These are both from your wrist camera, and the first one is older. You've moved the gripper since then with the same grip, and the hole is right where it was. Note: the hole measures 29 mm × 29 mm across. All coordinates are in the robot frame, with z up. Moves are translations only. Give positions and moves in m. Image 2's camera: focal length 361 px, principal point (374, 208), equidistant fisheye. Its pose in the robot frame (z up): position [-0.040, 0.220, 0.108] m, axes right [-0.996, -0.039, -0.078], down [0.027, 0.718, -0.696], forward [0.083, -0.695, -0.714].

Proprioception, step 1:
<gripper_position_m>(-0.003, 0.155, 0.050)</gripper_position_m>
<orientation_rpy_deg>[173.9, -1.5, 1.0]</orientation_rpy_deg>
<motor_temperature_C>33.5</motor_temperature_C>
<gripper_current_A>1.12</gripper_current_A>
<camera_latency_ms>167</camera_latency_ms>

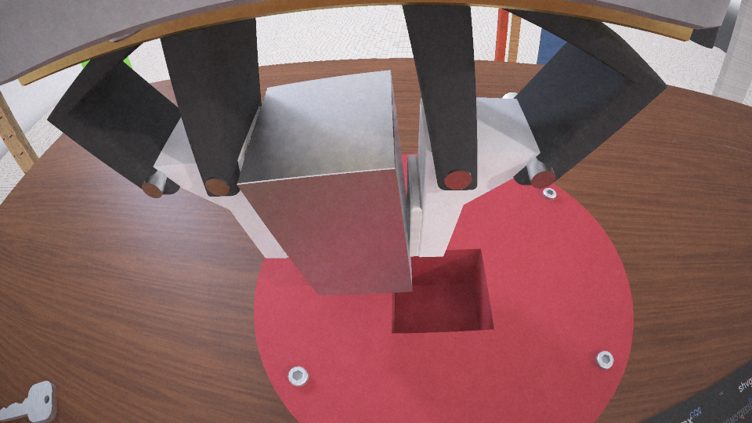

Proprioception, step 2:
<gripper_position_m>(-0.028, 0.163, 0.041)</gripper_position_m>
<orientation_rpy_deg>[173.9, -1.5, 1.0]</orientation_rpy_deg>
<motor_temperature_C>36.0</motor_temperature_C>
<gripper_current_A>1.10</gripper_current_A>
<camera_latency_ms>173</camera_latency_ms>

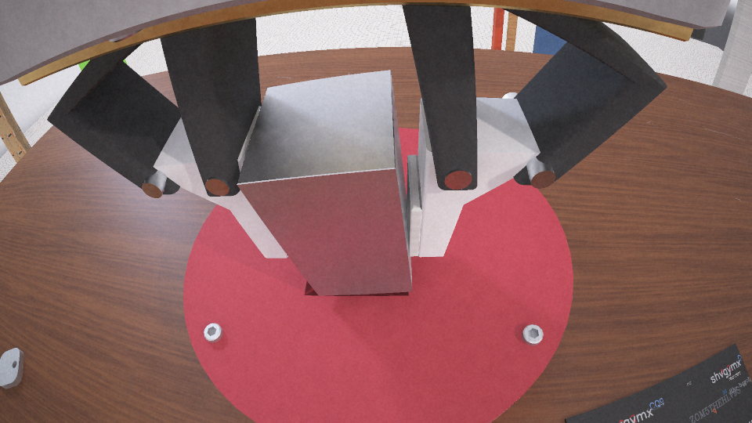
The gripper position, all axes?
(-0.028, 0.163, 0.041)
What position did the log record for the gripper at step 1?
(-0.003, 0.155, 0.050)
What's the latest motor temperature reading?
36.0 C
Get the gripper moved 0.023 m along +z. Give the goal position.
(-0.028, 0.163, 0.064)
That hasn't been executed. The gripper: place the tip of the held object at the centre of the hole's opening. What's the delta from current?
(0.003, -0.003, -0.005)
